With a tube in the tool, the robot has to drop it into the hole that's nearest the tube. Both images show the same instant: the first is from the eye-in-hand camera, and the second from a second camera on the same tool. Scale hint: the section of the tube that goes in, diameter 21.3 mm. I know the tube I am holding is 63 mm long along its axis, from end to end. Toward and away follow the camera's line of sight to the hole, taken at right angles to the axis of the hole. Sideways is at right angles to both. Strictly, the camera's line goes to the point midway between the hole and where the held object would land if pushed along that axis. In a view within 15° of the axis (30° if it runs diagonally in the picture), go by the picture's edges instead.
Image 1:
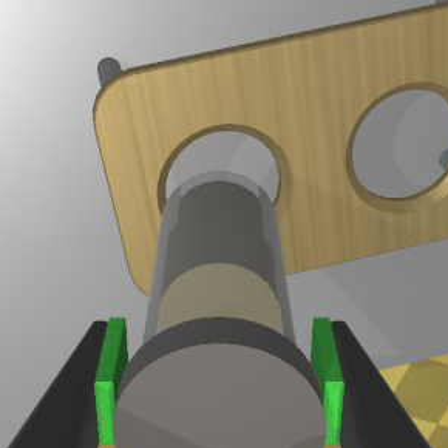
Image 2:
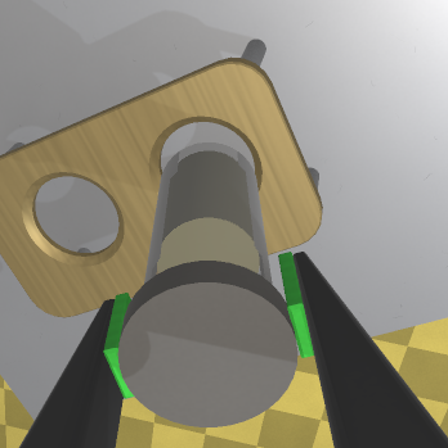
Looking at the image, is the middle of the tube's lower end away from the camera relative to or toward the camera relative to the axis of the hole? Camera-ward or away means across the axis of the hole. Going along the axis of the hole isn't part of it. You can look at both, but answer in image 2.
Toward
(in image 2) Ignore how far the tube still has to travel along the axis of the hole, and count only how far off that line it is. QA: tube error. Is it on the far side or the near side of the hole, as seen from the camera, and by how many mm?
Near side, 3 mm
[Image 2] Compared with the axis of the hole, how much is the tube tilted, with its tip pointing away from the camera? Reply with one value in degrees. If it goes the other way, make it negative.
6
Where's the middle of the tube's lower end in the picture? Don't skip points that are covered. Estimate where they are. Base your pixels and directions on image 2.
(208, 187)
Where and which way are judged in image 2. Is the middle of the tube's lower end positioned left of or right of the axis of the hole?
Right
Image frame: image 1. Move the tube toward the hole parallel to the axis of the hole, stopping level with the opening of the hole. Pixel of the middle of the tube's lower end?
(207, 198)
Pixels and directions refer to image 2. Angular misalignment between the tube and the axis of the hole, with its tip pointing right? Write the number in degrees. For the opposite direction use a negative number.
-8
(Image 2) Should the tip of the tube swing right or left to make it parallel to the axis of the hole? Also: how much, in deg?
8 deg right
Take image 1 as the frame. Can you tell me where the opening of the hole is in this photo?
(225, 191)
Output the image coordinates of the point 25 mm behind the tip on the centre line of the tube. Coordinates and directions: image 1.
(219, 287)
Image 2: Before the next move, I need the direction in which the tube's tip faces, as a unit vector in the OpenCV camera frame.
[0.00, -0.50, 0.87]
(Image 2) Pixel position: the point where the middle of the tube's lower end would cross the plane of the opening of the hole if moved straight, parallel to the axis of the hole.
(218, 164)
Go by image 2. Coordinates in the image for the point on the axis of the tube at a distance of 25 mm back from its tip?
(208, 238)
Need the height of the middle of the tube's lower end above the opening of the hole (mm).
13
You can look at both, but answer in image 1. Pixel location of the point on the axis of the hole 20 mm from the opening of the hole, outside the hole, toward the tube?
(247, 233)
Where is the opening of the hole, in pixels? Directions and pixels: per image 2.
(205, 171)
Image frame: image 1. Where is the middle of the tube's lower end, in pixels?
(219, 223)
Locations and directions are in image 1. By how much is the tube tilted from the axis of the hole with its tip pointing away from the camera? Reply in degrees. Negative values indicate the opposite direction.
5
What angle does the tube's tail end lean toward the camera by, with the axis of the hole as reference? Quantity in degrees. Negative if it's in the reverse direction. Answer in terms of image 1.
5
